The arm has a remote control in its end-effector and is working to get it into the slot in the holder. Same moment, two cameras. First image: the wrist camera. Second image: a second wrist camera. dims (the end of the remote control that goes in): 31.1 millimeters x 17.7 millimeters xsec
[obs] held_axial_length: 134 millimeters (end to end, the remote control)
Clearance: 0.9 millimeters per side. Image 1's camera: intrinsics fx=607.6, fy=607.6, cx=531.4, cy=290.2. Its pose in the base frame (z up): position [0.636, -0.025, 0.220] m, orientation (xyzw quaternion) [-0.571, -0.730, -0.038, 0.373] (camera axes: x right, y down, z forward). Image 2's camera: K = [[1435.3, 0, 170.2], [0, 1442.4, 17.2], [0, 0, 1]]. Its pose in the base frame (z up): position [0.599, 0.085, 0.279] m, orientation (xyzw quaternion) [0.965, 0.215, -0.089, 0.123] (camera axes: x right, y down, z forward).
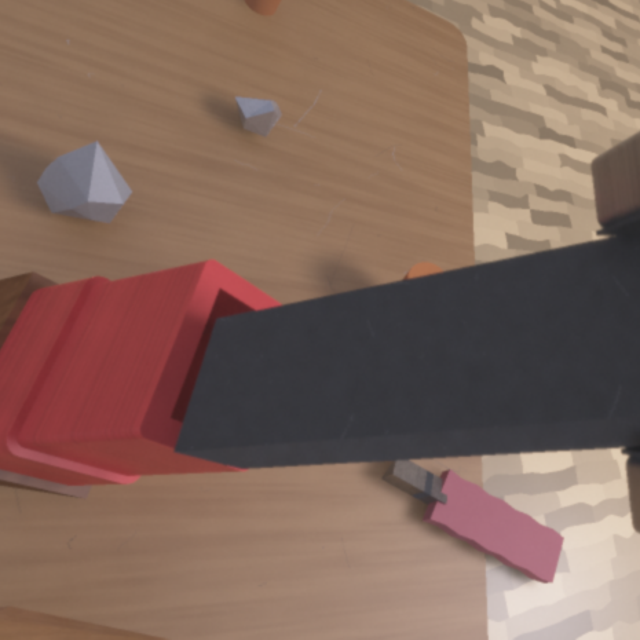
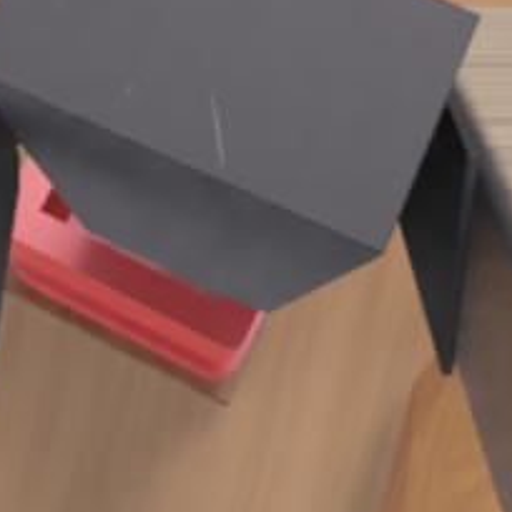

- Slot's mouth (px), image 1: (229, 365)
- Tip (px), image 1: (228, 393)
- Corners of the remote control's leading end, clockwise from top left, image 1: (216, 318), (274, 346), (241, 469), (172, 452)
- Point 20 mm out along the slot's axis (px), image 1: (293, 357)
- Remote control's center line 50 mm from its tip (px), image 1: (401, 371)
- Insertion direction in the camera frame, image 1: [-0.92, 0.14, 0.36]
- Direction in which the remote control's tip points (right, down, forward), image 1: [-0.90, 0.16, 0.41]
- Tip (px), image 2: (199, 221)
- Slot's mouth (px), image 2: (157, 203)
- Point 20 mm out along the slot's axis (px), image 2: (157, 181)
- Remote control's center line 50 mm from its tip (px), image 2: (204, 184)
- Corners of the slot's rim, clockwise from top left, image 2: (95, 105), (275, 195), (221, 304), (39, 210)
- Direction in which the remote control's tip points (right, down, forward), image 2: [0.01, 0.23, 0.97]
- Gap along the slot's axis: 3.1 mm
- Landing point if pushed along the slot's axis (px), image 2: (199, 224)
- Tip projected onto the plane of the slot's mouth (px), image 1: (218, 394)
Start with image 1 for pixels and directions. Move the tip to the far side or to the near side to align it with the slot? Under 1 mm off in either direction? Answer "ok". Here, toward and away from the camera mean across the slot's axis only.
Far side
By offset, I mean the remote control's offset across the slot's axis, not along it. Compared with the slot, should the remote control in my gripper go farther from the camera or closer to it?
It should go farther from the camera.
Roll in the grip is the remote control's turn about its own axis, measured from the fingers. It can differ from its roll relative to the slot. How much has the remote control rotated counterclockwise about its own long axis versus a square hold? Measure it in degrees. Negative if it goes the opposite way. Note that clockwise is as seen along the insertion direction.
-24
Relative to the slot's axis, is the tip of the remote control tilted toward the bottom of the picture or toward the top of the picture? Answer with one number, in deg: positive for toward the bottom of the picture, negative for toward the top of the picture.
+1
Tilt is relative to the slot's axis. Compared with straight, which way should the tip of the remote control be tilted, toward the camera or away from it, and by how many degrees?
Toward the camera, 3°
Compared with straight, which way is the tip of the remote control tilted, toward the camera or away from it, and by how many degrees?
Away from the camera, 3°
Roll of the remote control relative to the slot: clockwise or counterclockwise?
Counterclockwise
